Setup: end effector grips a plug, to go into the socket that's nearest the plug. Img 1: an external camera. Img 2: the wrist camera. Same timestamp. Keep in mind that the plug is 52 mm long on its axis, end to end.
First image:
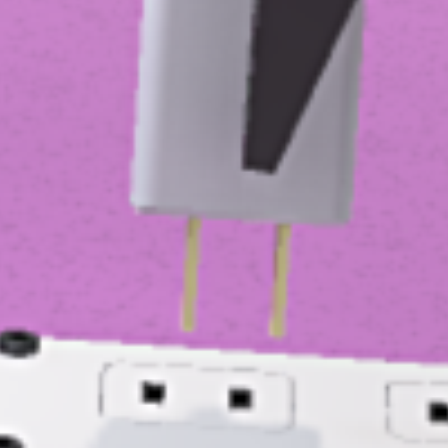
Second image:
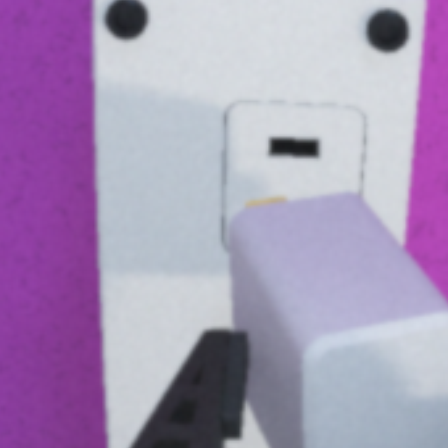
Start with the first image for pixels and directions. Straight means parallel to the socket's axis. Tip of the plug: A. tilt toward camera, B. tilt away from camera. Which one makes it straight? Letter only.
B
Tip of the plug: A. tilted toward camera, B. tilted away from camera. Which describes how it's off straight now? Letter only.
A
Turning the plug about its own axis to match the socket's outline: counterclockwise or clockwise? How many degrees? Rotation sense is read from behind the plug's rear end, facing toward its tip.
clockwise, 4 deg
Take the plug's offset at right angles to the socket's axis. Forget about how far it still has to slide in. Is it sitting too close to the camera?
Yes
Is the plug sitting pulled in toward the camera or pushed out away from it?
Pulled in toward the camera, 4 mm.
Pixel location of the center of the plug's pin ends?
[231, 333]
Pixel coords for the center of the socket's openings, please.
[197, 396]
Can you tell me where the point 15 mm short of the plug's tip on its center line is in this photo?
[238, 228]
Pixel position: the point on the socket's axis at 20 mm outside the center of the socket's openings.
[205, 266]
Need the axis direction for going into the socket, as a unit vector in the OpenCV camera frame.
[-0.02, 0.94, 0.34]
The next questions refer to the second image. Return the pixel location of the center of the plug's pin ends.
[265, 239]
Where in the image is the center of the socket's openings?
[292, 184]
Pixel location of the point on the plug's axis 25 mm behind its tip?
[316, 321]
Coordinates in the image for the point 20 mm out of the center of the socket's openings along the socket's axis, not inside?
[288, 241]
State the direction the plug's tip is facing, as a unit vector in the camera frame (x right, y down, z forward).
[-0.33, -0.43, 0.84]
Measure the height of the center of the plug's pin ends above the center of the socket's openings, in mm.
11 mm
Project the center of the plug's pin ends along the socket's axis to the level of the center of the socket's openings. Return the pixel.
[269, 206]
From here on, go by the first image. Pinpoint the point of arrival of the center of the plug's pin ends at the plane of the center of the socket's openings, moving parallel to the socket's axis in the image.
[226, 407]
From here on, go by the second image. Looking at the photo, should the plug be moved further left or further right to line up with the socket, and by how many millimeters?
Further right, 3 mm
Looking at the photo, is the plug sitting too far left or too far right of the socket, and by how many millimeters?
Too far left, 3 mm
